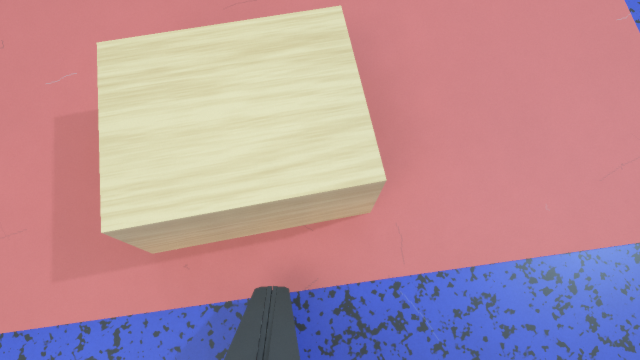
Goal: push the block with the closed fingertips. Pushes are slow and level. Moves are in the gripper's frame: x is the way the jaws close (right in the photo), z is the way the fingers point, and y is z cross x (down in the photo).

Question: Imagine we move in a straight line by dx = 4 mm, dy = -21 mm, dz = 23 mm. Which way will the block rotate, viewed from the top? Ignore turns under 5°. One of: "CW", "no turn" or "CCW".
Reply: CCW

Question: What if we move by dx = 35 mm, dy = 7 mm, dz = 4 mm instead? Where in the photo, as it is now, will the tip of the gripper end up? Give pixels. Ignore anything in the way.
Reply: [399, 300]
